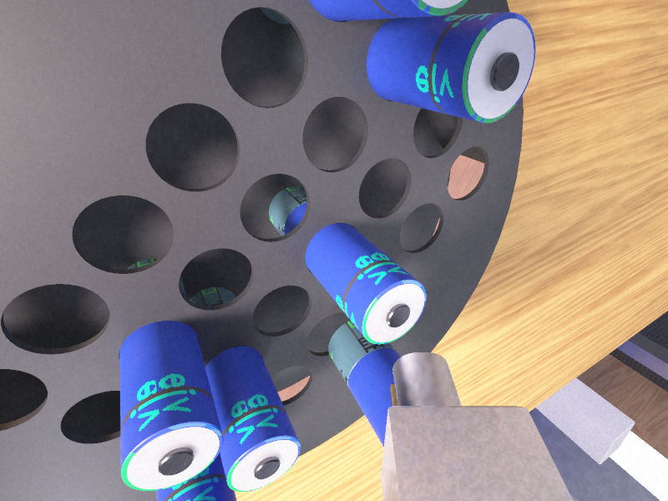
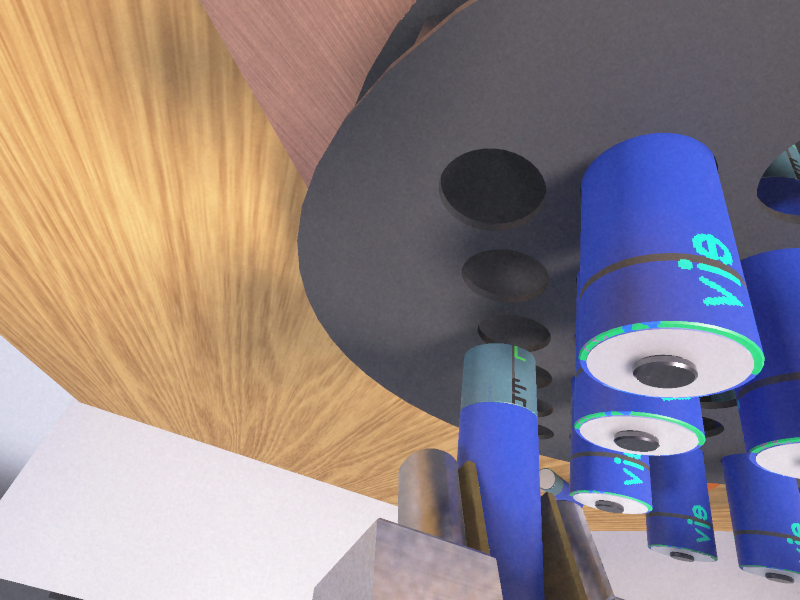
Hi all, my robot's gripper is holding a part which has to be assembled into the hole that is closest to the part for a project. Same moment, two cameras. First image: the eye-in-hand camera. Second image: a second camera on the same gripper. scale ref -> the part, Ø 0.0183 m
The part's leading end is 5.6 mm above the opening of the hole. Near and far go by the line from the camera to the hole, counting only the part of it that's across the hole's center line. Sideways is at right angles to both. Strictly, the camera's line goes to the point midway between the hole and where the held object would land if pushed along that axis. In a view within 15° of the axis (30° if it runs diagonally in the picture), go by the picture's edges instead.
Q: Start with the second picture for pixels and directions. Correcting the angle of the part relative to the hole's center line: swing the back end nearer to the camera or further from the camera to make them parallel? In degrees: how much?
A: further, 1 deg

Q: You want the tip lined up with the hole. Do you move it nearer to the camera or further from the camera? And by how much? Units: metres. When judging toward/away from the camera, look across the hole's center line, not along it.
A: nearer, 0.004 m

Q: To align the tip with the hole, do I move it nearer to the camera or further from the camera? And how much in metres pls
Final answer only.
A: nearer, 0.004 m
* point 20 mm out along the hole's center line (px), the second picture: [504, 407]
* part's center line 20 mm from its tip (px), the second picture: [497, 435]
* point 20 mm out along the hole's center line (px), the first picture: [362, 377]

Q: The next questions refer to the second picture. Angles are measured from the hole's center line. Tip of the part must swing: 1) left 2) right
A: 2
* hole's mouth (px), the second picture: [513, 334]
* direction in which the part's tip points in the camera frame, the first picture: [-0.41, -0.40, 0.82]

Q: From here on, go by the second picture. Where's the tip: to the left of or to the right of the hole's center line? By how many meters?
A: left, 0.003 m

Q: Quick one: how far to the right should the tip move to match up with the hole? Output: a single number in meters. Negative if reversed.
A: 0.003
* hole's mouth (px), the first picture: [332, 335]
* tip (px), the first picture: [352, 340]
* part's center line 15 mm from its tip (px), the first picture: [374, 371]
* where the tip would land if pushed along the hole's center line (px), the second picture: [501, 341]
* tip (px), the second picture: [499, 359]
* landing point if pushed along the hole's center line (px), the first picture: [344, 330]
